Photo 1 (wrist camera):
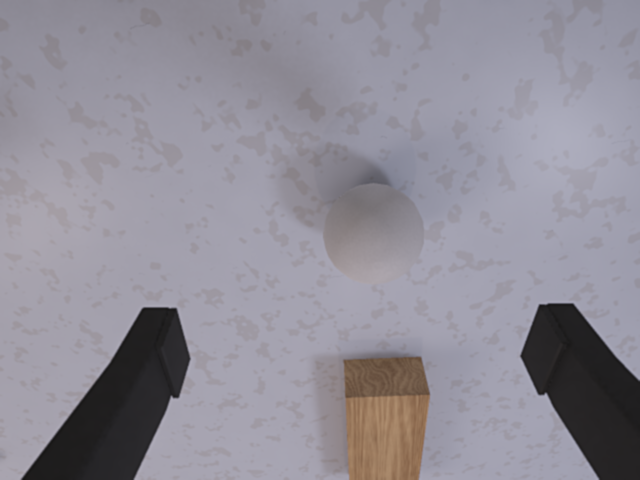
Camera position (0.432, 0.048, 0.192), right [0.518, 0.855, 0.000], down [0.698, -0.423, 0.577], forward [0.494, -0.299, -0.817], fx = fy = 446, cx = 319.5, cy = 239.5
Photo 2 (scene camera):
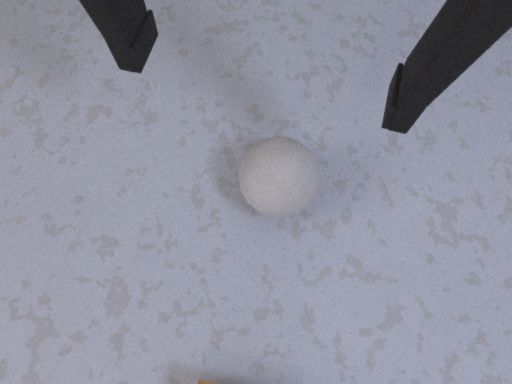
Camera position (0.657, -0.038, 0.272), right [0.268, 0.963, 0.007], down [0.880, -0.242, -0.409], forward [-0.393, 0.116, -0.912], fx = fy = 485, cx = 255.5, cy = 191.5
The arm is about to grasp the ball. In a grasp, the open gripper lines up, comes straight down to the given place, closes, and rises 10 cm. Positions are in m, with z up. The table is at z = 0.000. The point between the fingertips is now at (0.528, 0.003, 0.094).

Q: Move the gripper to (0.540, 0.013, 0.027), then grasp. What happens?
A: It's held firmly, and lifts cleanly.
